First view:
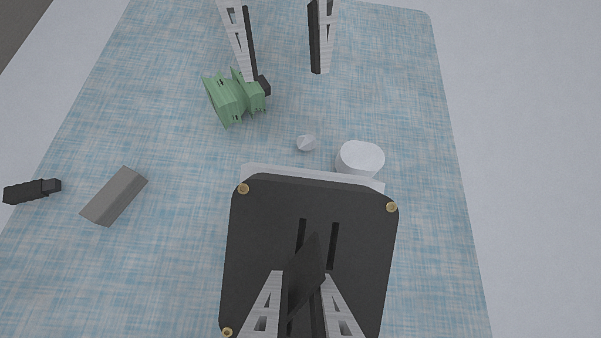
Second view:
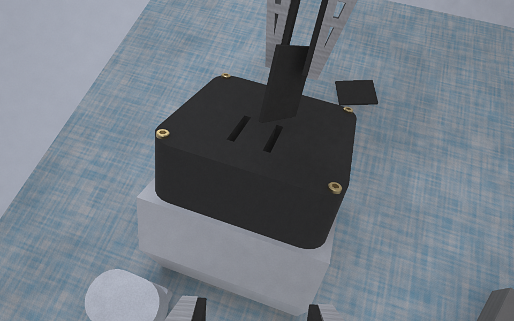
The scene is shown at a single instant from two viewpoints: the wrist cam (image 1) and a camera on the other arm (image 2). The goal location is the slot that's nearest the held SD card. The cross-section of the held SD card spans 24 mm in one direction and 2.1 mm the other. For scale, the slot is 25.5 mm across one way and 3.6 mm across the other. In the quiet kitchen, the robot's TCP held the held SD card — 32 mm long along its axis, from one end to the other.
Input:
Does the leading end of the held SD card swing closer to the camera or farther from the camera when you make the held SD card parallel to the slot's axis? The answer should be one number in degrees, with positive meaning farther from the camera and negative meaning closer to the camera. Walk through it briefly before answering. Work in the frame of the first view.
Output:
If it were straight, the held SD card would be seen about 23° from end-on
It's seen about 32° from end-on
Its tail end leans 32 - 23 = 9° farther from the camera, so its leading end points closer to the camera
Answer: 9

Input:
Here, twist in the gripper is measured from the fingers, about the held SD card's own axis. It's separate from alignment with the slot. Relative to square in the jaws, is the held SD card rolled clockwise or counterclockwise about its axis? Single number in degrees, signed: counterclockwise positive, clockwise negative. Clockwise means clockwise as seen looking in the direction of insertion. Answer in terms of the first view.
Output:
-31

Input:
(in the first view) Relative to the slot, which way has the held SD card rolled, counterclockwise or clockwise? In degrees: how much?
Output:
28° clockwise

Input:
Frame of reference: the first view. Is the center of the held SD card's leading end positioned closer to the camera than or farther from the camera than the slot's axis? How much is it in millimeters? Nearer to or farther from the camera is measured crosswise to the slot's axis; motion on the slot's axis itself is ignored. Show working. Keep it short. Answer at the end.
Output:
The first view: leading end at (300, 250), slot at (299, 242)
The second view: leading end at (278, 119), slot at (273, 137)
Let g be the gap along the axis, d the offset away from the first view's camera, and s the offset to the right in the first view
s ≈ 0.0 mm
In the first view it looks 3.7 mm out along the axis: 0.37 g + 0.93 d = 3.7
In the second view it looks 8.7 mm out along the axis: 0.86 g + 0.51 d - 0.05 s = 8.7
Solving: g = 10.2 mm, d = -0.1 mm
Answer: 0.1 mm closer
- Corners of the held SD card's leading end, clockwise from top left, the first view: (314, 230), (317, 233), (287, 270), (284, 267)
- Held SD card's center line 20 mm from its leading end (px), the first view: (301, 279)
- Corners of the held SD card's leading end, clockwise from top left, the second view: (258, 121), (292, 115), (295, 116), (262, 123)
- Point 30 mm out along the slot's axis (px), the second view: (287, 77)
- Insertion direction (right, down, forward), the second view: [-0.16, 0.80, 0.58]
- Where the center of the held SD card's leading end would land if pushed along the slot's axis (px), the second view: (273, 138)
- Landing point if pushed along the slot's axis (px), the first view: (299, 242)

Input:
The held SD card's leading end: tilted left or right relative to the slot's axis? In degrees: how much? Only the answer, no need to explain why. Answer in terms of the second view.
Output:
1° left
